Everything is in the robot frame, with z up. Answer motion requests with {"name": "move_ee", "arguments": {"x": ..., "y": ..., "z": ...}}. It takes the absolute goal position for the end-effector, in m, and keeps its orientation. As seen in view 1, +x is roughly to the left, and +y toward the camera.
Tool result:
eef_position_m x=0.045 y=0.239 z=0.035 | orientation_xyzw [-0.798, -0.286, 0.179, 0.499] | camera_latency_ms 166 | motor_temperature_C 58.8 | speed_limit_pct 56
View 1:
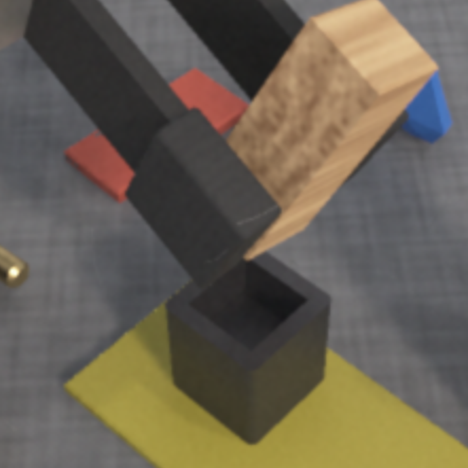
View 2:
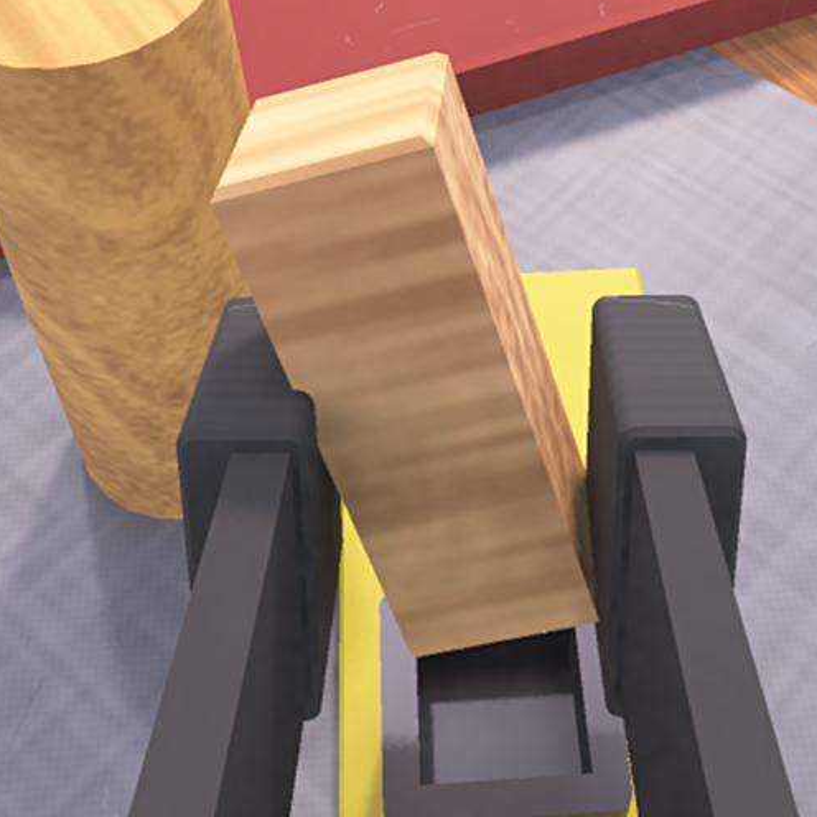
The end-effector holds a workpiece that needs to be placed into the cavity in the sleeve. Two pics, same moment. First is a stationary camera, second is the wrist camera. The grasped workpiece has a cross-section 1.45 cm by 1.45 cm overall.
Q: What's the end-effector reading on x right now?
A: 0.045
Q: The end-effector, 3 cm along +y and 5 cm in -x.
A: {"name": "move_ee", "arguments": {"x": -0.005, "y": 0.269, "z": 0.035}}
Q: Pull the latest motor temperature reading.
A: 58.8 C
